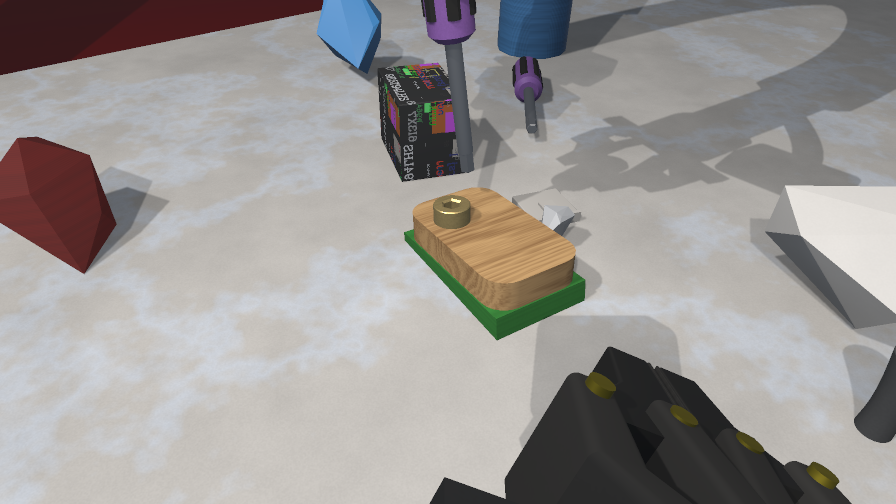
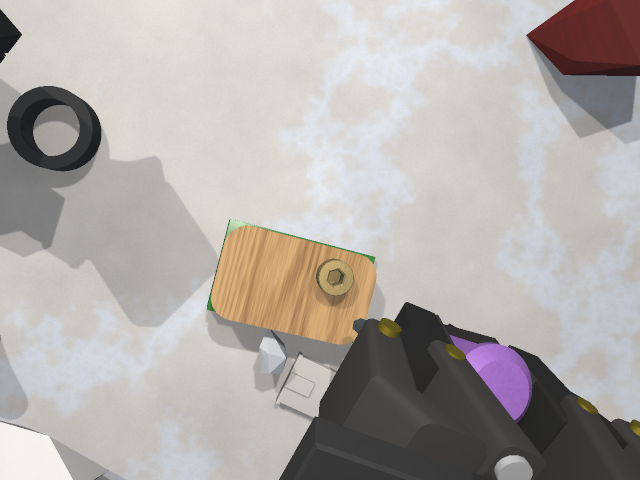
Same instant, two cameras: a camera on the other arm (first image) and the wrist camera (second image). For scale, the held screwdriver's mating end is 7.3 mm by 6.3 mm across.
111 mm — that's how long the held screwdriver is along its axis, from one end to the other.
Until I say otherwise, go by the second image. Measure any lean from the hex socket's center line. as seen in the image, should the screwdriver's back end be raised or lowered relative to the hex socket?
it should be lowered.
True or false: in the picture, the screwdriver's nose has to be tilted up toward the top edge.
True
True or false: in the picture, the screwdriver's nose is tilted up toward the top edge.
False
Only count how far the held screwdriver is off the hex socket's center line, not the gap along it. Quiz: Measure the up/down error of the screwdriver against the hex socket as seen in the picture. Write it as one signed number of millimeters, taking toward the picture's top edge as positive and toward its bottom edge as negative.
-21.8 mm
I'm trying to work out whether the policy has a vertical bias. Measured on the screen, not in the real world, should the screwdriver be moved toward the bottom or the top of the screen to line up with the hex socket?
Top
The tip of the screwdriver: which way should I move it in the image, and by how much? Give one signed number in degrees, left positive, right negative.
-2°
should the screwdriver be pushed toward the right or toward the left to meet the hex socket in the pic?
toward the left
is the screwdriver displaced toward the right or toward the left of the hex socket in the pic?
toward the right
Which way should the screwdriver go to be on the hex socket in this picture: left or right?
left
